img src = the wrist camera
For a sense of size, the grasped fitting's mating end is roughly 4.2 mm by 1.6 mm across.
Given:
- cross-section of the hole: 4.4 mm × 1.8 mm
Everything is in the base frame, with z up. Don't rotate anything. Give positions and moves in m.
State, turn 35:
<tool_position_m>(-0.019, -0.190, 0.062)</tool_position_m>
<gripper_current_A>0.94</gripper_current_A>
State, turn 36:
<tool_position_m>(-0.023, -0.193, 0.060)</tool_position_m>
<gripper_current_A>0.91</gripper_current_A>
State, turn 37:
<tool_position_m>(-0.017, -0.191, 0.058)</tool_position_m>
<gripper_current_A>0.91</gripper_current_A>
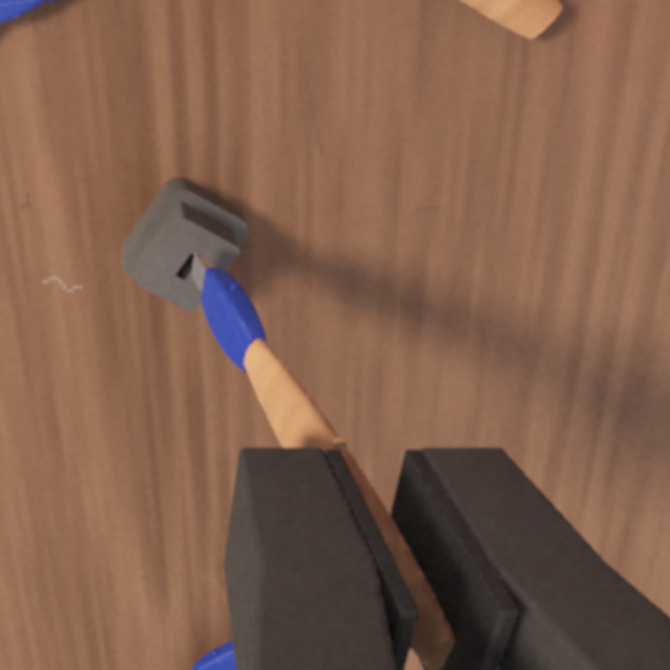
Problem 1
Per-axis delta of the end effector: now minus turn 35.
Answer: (0.002, -0.001, -0.004)

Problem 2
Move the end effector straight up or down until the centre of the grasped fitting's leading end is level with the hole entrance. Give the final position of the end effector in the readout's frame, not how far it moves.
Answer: (-0.017, -0.191, 0.055)
